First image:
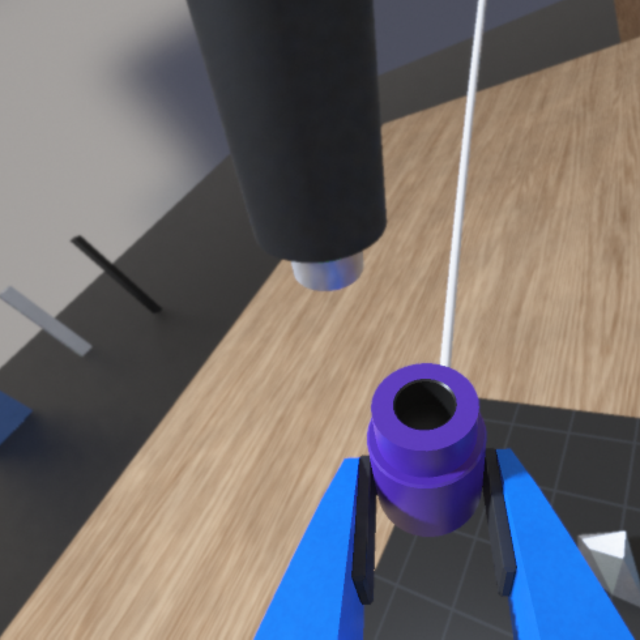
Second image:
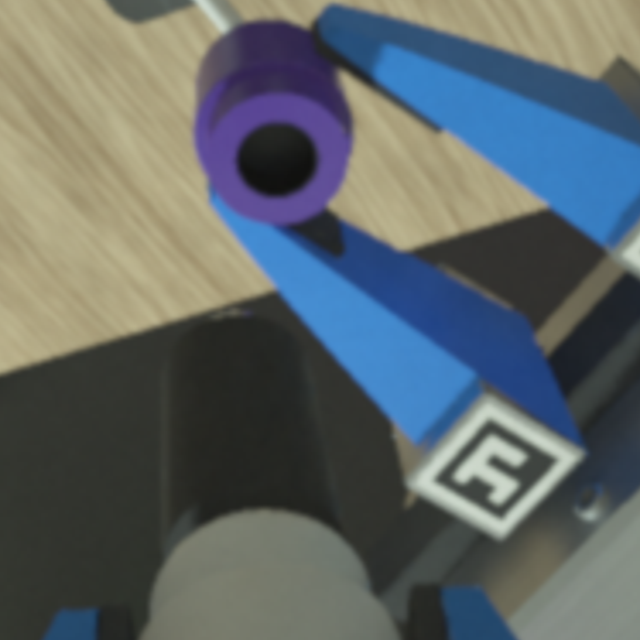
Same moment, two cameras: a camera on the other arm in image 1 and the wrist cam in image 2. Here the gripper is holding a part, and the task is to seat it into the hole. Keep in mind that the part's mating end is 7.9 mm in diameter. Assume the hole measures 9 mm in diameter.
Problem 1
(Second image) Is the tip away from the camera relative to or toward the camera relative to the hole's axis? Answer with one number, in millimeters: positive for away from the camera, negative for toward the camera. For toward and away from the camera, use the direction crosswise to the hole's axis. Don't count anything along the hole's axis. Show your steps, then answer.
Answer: The second image: tip at (232, 344), hole at (277, 160)
The first image: tip at (329, 270), hole at (424, 403)
Let g be the gap along the axis, d the offset away from the second image's camera, and s the offset to the right in the second image
s ≈ -6.2 mm
In the second image it looks 17.1 mm out along the axis: 0.4 g + 0.91 d + 0.05 s = 17.1
In the first image it looks 15.5 mm out along the axis: 0.61 g - 0.5 d - 0.62 s = 15.5
Solving: g = 25.6 mm, d = 7.9 mm
=> 7.9
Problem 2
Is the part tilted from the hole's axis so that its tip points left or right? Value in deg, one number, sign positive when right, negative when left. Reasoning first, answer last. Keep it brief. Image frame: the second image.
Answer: Tip at (232, 344)
30 mm back along its center line: (255, 553)
If it were straight, that would be at (240, 559)
The difference has a component of 15.9 px right
At about 13.38 px/mm, that's 15.9 / 13.38 = 1.2 mm
Its tail end leans asin(1.2 / 30) = 2° that way, so its tip points left
=> -2
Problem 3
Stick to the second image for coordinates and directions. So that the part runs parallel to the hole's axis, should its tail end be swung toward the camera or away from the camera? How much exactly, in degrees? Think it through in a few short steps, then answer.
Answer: Tip at (232, 344)
30 mm back along its center line: (255, 553)
If it were straight, that would be at (240, 559)
The difference has a component of 4.0 px toward the camera
At about 10.47 px/mm, that's 4.0 / 10.47 = 0.4 mm
Its tail end leans asin(0.4 / 30) = 1° that way, so its tip points away from the camera
=> away, 1 degree
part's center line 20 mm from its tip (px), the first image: (297, 83)
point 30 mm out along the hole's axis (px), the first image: (415, 230)
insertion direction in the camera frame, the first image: [0.04, 0.76, 0.65]
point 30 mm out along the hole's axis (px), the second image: (294, 291)
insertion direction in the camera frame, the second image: [-0.02, -0.42, 0.91]
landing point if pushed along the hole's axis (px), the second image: (228, 226)
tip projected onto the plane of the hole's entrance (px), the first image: (358, 407)
